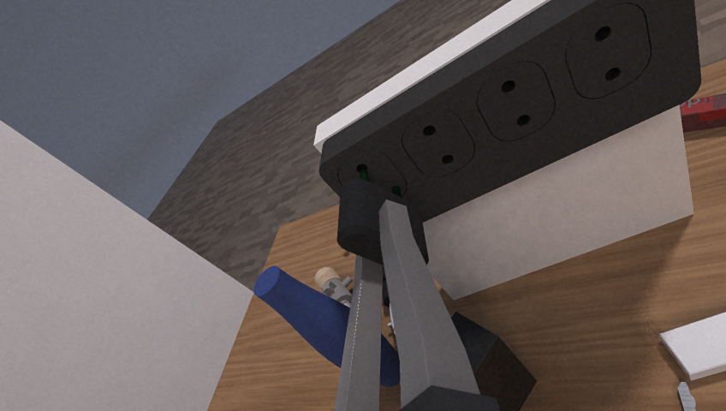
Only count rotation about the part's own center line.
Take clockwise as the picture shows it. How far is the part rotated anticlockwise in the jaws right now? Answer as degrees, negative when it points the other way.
-8.3
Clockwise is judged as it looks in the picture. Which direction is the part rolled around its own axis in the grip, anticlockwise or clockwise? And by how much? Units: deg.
clockwise, 8.3°
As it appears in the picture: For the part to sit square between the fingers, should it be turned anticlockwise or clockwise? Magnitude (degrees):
anticlockwise, 8.3°
